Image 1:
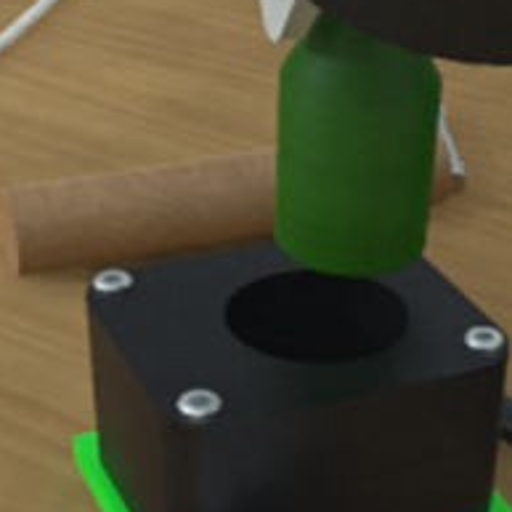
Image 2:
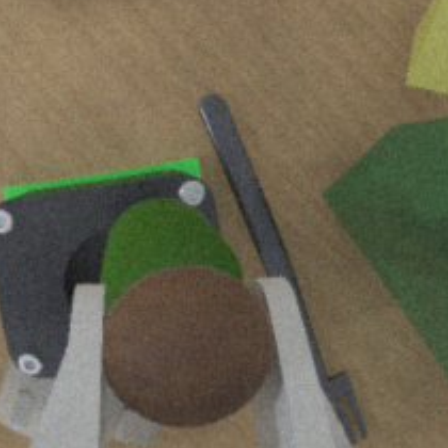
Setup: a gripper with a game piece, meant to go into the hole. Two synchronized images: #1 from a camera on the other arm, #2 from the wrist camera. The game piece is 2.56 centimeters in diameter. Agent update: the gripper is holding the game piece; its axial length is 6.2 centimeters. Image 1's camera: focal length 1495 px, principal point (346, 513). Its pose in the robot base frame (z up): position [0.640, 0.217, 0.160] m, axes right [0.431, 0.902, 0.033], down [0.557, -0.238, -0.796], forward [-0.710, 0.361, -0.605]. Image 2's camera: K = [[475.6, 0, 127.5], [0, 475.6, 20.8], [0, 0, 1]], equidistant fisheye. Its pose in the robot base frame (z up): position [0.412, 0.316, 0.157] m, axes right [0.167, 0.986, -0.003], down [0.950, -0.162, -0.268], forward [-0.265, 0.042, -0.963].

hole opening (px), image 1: (317, 314)
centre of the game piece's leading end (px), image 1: (350, 237)
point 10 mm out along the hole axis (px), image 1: (318, 259)
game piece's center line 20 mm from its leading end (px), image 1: (357, 126)
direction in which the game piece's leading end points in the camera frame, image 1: [-0.05, 0.75, 0.65]
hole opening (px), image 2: (124, 284)
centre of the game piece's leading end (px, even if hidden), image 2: (161, 249)
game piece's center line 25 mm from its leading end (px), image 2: (170, 285)
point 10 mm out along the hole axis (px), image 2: (124, 296)
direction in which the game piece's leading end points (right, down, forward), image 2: [0.00, 0.20, 0.98]
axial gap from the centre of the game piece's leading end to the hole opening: 8 mm
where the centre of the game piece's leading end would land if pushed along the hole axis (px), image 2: (159, 243)
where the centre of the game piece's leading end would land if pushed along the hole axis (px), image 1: (349, 277)
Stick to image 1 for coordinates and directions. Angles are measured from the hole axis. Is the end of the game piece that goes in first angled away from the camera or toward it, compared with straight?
away
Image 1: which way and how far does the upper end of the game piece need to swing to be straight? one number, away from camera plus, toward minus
+4°
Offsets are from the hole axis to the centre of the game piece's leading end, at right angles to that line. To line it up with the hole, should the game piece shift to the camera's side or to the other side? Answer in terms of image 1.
the camera's side
